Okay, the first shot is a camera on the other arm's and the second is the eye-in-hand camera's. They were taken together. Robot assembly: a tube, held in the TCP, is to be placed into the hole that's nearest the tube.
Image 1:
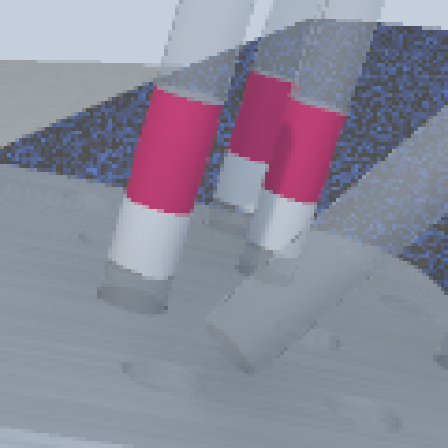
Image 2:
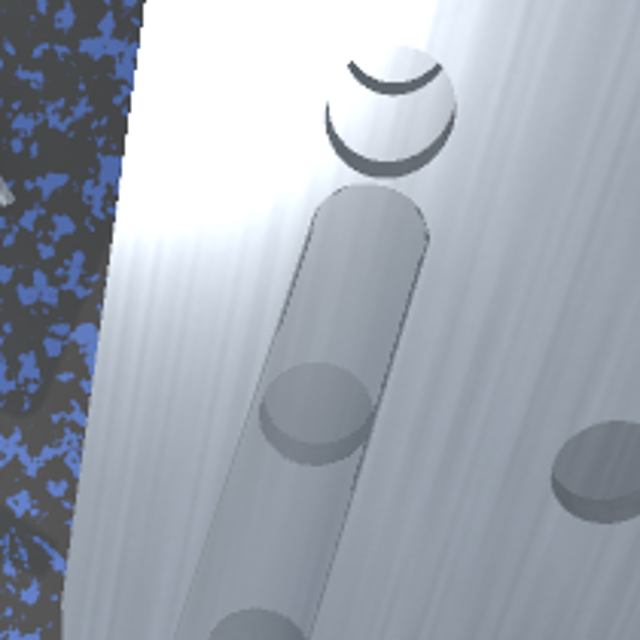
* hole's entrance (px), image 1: (163, 376)
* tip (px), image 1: (229, 348)
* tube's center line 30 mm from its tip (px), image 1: (416, 184)
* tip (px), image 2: (373, 222)
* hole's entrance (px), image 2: (389, 113)
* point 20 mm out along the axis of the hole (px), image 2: (381, 194)
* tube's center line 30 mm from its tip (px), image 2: (274, 535)
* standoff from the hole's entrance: 4.9 mm
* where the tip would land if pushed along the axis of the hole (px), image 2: (375, 202)
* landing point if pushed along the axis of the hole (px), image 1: (218, 384)

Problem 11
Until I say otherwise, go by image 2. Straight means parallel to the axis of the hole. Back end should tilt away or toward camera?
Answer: toward

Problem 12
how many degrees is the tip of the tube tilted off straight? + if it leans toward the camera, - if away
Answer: +30°

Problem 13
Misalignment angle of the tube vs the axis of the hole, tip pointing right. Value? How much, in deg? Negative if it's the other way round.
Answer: 9

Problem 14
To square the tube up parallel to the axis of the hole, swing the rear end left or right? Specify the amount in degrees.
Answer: right, 9 degrees

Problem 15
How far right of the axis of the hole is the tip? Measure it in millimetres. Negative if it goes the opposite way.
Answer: -0.4

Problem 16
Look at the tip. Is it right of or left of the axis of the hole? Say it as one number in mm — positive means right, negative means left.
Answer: -0.4

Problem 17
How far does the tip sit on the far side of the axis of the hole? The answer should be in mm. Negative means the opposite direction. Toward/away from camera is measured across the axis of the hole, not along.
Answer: 7.2

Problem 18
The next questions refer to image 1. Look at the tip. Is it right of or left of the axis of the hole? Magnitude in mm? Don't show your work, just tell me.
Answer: right, 6.7 mm

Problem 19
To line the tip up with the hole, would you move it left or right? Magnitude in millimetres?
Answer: left, 6.7 mm
